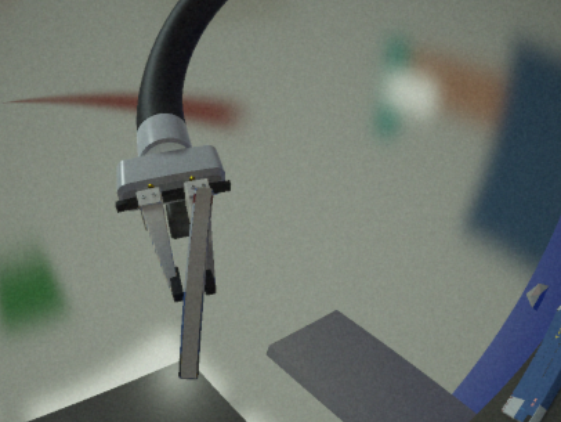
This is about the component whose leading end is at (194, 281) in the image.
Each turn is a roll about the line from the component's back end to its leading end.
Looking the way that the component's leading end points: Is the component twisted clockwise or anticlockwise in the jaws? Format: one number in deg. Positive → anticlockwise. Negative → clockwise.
17
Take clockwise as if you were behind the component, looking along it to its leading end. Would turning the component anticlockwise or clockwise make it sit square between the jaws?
clockwise
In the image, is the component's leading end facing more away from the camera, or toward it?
toward
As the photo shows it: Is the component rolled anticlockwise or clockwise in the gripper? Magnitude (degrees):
clockwise, 17°
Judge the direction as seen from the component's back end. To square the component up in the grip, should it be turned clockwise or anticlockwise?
clockwise
